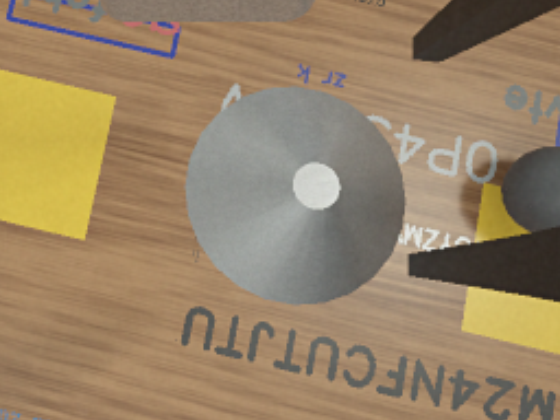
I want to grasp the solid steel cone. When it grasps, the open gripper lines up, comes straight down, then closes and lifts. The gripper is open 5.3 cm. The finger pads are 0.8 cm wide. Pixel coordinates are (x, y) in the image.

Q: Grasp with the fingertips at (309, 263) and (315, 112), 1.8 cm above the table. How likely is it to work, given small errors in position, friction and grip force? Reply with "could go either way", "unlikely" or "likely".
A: unlikely
